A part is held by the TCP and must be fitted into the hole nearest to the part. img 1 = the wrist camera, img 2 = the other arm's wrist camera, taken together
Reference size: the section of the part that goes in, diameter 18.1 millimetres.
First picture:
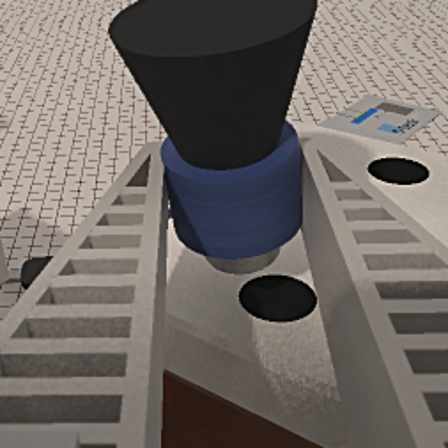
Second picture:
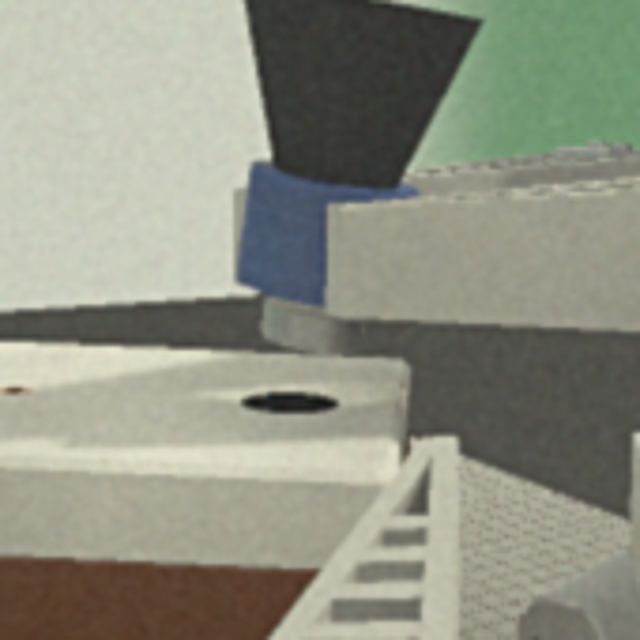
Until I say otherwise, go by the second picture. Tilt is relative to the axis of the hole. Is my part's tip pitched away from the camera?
Yes.
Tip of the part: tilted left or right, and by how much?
Left by 7°
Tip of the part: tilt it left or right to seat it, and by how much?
Right by 7°
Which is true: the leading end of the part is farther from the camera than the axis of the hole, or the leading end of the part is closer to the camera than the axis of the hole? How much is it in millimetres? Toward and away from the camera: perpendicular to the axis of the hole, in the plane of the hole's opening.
7.6 mm closer
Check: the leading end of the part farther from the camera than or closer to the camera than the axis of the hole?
Closer
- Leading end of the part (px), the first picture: (242, 250)
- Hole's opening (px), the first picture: (277, 297)
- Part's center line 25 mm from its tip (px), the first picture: (230, 159)
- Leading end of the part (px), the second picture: (311, 340)
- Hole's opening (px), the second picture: (290, 402)
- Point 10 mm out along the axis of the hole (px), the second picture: (290, 349)
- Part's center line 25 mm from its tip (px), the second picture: (332, 200)
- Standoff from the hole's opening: 13.3 mm
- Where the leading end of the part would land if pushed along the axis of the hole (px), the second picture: (310, 412)
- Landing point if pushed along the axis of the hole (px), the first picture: (242, 296)
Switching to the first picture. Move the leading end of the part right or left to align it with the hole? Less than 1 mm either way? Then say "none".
Right
